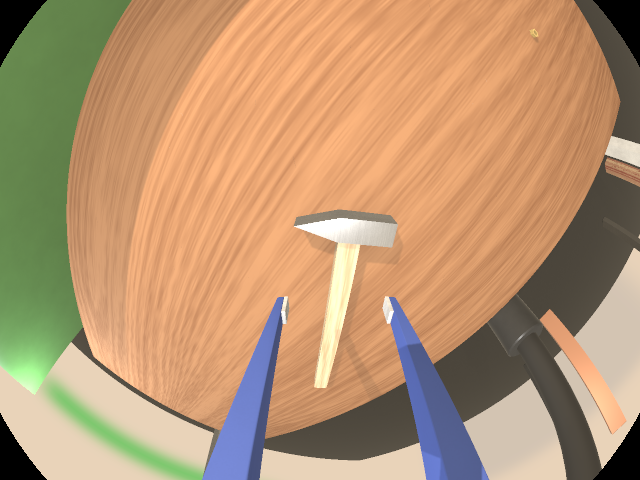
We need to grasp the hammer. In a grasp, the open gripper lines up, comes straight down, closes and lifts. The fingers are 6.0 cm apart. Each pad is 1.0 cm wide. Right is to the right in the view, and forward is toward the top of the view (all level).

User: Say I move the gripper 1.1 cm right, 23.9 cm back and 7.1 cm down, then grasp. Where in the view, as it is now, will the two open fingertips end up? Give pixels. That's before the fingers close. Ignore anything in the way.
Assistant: [315, 382] and [353, 382]

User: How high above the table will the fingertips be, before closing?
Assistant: 0.3 cm

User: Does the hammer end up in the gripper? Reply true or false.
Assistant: false
